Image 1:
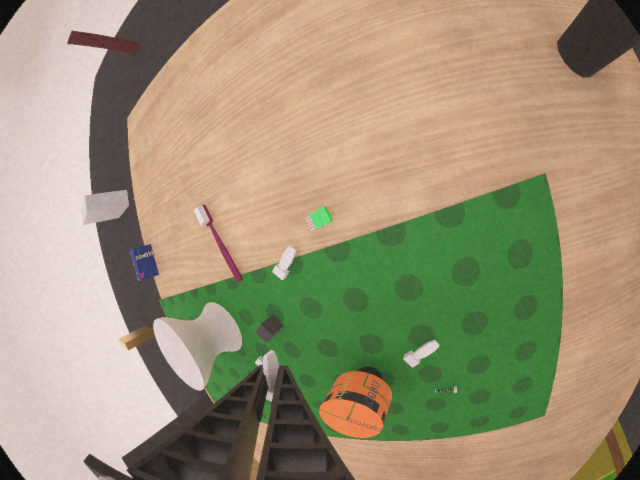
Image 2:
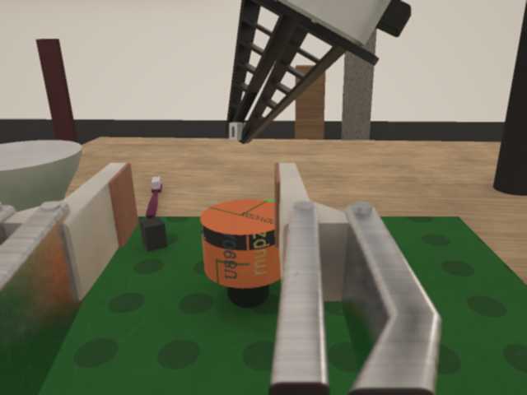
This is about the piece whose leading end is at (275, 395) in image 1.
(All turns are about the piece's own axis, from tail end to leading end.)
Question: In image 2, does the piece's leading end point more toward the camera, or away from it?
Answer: Toward

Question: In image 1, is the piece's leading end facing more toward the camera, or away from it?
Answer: Away

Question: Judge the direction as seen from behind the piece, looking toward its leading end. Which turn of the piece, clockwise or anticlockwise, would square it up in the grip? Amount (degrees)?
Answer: Anticlockwise, 28°

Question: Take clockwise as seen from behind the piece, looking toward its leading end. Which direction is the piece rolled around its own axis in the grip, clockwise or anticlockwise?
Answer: Clockwise

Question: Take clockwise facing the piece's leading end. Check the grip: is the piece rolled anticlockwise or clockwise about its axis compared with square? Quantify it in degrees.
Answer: Anticlockwise, 28°
